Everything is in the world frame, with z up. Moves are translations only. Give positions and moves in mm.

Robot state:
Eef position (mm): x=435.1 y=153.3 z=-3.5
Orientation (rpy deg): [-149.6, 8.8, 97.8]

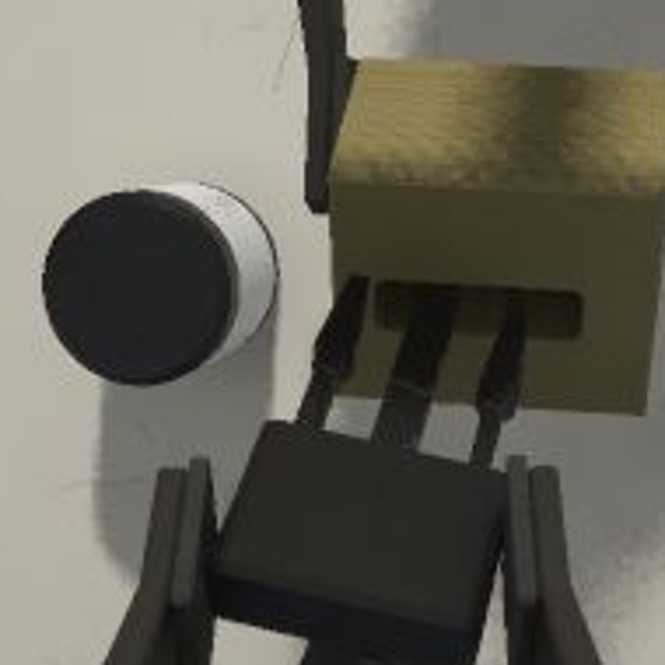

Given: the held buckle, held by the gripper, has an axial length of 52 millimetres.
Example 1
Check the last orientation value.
[-149.6, 8.8, 97.8]
